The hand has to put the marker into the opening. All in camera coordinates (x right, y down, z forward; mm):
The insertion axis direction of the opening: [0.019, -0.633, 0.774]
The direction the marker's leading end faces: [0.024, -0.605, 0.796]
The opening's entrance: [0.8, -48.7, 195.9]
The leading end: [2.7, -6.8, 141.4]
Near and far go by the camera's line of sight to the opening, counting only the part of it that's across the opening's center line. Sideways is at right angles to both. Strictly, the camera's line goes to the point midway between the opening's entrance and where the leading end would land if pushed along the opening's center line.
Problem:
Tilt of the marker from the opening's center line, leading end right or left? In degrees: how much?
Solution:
0°
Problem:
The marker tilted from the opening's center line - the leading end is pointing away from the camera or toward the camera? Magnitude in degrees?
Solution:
away, 2°
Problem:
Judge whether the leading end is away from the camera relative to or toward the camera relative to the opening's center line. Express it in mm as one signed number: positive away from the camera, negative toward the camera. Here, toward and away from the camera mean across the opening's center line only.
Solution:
-2.2
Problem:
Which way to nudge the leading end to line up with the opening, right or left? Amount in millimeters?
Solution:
left, 3.2 mm
